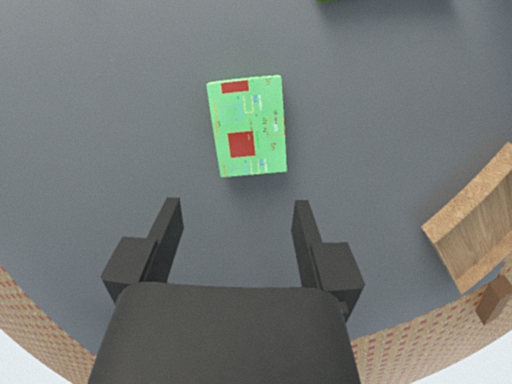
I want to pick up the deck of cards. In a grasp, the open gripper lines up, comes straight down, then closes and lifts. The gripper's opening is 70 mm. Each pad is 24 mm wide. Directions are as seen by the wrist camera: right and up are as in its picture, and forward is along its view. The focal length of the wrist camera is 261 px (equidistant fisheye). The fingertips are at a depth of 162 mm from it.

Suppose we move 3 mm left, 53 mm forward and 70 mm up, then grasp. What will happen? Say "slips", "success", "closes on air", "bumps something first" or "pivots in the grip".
bumps something first

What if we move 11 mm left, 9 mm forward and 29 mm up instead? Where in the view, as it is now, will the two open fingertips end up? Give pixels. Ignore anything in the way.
[171, 167] and [274, 169]

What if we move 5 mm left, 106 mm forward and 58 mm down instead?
[207, 259] and [273, 260]

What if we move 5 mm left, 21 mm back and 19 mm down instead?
[165, 248] and [288, 252]

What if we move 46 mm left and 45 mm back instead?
[80, 216] and [206, 223]

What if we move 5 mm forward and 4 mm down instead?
[184, 217] and [291, 220]

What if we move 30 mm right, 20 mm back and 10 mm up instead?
[225, 198] and [349, 200]

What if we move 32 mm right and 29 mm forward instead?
[235, 209] and [328, 211]
